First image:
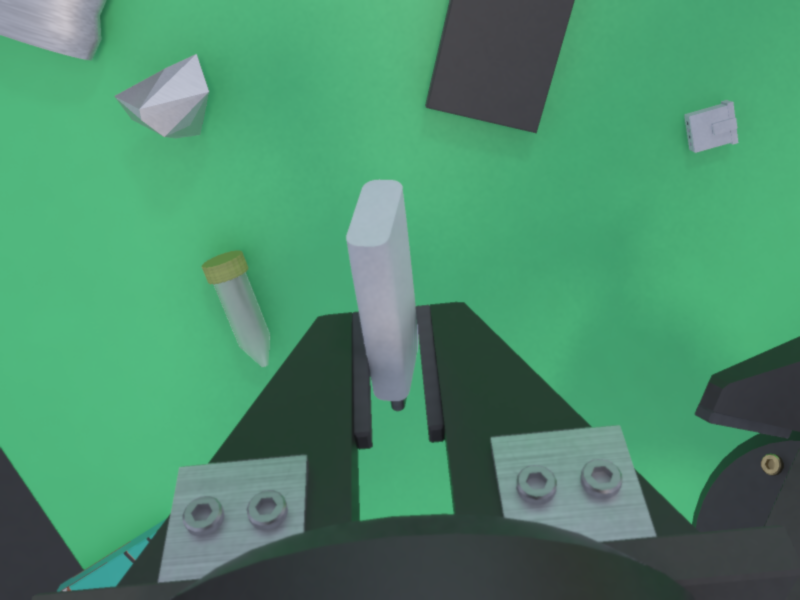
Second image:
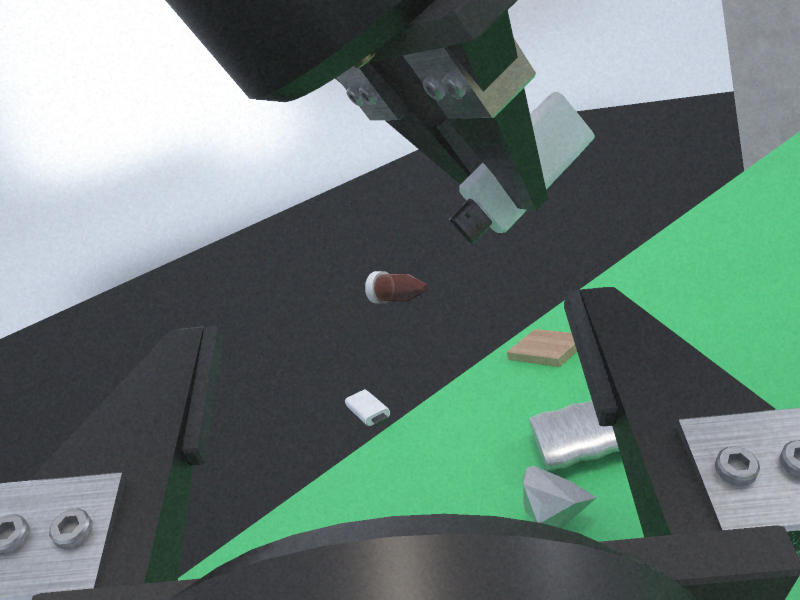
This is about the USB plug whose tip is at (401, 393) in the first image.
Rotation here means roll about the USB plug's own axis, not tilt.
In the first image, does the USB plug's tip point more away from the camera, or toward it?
away
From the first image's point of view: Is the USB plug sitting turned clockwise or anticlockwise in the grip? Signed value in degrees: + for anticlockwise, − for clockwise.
-12
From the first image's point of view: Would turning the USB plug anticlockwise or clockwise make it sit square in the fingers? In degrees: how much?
anticlockwise, 12 degrees
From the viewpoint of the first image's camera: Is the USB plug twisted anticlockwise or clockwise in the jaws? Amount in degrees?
clockwise, 12 degrees
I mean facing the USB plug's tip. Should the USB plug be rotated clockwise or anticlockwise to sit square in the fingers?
clockwise
